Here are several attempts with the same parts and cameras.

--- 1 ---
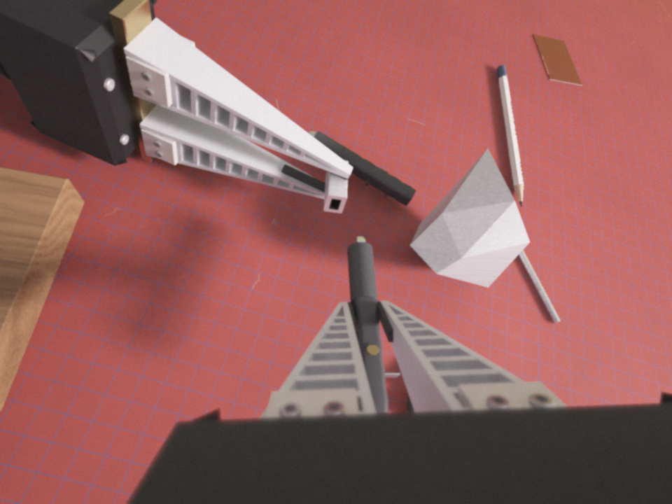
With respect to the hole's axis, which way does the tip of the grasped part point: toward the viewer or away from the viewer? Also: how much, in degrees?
away, 3.3°
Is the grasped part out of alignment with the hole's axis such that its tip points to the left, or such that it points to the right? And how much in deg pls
left, 4.4°
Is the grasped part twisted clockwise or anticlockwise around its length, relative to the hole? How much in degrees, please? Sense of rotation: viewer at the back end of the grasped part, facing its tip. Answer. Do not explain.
clockwise, 0.2°
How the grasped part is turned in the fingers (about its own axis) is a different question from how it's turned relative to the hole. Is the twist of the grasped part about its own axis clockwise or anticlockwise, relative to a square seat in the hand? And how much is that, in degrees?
clockwise, 10.4°
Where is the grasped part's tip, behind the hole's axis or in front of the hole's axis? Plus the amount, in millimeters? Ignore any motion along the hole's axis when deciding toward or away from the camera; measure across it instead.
behind, 2.9 mm
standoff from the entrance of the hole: 18.4 mm

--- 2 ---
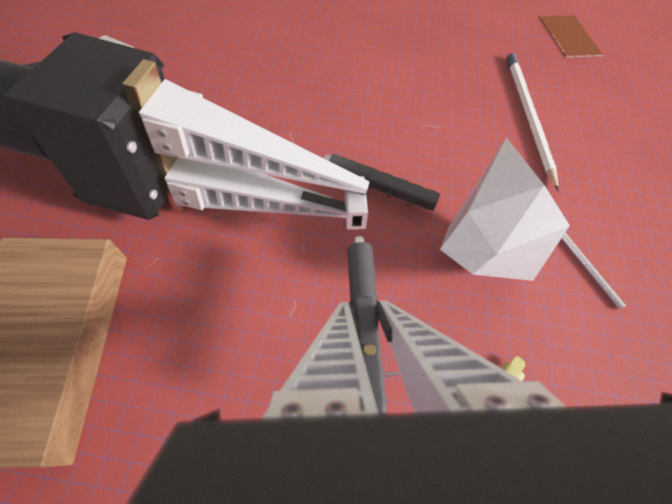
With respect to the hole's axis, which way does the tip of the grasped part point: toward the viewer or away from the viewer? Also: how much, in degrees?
0.0°
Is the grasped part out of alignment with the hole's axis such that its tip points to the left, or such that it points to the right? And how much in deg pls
0.0°
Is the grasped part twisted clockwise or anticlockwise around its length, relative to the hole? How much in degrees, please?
0.0°
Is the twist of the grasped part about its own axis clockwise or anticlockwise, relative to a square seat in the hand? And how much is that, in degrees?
0.0°
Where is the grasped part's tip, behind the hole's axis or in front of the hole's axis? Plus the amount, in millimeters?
0.0 mm
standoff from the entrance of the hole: 11.3 mm

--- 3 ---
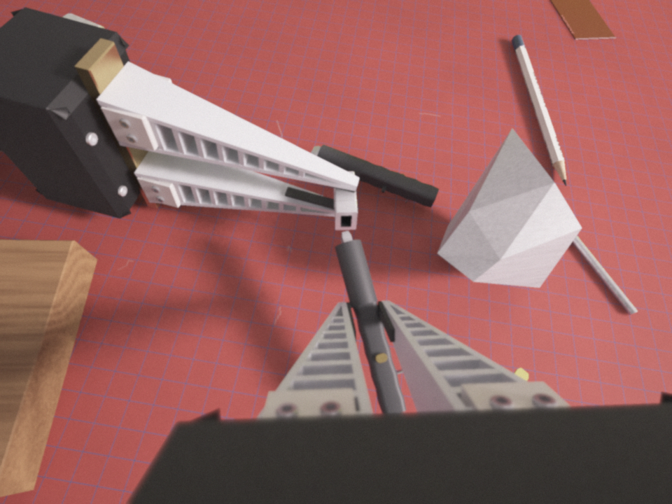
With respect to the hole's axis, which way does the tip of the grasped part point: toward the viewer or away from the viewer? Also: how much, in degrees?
toward, 20.4°
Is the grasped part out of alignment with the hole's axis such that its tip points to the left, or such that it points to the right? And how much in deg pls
left, 11.7°
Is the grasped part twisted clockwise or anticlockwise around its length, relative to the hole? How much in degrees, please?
0.0°
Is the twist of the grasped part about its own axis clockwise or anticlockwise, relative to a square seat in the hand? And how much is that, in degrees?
clockwise, 2.3°
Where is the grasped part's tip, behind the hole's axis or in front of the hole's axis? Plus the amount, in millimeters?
behind, 2.0 mm
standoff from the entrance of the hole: 4.9 mm

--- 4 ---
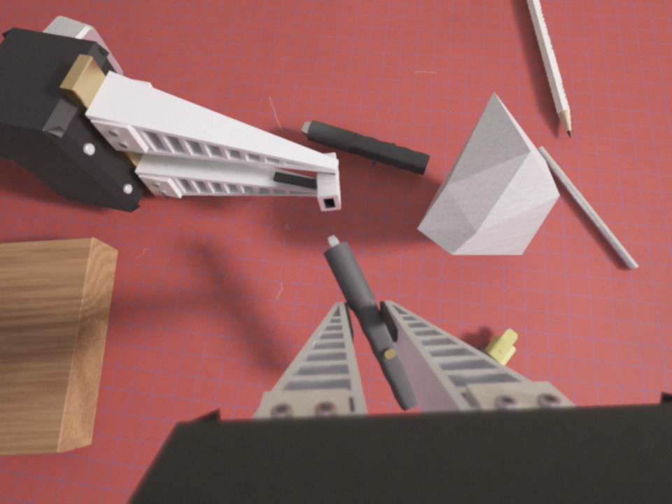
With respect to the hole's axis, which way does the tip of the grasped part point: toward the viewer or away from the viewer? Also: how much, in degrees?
toward, 11.3°
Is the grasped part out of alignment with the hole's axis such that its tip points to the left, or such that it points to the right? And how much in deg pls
left, 22.4°
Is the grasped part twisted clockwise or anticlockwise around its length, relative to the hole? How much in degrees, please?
clockwise, 7.2°
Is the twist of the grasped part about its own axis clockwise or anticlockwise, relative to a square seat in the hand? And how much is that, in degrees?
clockwise, 2.5°
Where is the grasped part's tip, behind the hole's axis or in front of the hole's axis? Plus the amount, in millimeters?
in front, 1.2 mm
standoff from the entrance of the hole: 18.7 mm

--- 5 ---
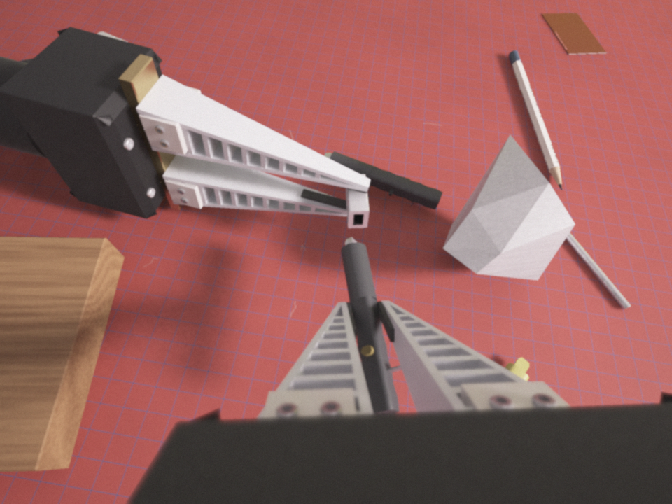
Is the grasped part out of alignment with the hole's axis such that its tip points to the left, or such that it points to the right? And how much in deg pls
left, 5.6°
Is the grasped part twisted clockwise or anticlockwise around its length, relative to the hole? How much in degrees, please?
anticlockwise, 30.3°
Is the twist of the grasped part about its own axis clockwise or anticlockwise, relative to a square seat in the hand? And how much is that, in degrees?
anticlockwise, 30.3°
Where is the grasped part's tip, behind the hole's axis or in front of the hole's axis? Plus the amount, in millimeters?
behind, 2.9 mm
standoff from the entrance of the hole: 10.1 mm

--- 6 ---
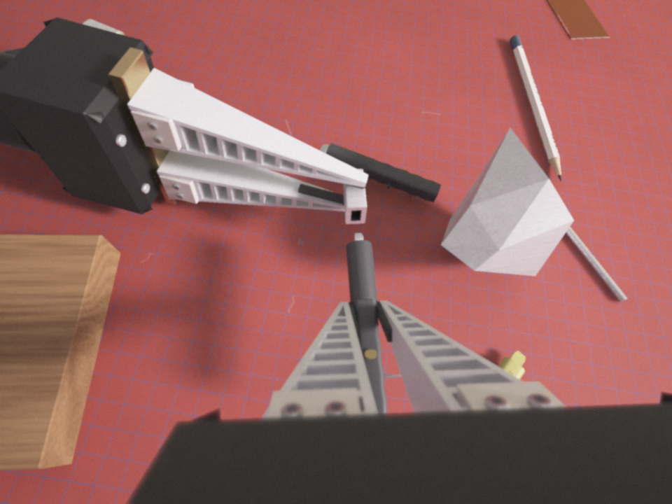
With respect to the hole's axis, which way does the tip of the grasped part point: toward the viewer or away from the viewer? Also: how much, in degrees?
toward, 5.0°
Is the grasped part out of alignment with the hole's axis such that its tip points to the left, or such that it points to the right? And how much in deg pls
left, 0.3°
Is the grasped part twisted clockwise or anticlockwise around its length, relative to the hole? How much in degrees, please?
0.0°
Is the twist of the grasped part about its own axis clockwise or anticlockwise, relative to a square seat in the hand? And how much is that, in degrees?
clockwise, 0.1°
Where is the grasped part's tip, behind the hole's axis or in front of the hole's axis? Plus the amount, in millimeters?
behind, 0.5 mm
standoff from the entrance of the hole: 11.3 mm
